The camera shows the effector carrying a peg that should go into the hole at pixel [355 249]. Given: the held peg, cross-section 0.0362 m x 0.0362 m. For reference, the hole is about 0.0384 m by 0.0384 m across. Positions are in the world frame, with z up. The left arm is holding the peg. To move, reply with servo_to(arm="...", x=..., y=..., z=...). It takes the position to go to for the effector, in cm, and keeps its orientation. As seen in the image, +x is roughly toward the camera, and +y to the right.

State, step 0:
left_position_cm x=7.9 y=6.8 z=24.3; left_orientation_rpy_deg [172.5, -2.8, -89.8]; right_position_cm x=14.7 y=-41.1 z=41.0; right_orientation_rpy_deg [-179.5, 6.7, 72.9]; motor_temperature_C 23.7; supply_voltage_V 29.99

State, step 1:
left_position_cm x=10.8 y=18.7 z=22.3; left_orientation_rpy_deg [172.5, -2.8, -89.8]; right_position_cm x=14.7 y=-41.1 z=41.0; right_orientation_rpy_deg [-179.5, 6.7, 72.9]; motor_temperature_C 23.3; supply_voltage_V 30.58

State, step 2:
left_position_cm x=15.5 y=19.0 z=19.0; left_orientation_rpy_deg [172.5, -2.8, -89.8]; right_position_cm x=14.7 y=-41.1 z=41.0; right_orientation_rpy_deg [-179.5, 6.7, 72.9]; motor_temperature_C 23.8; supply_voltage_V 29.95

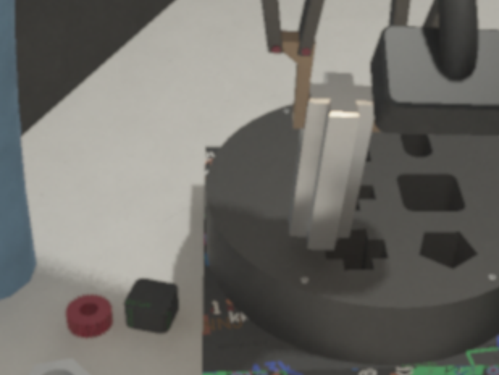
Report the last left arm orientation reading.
[172.5, -2.8, -89.8]

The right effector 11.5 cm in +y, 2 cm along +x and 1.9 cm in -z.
servo_to(arm="right", x=16.7, y=-29.6, z=39.1)
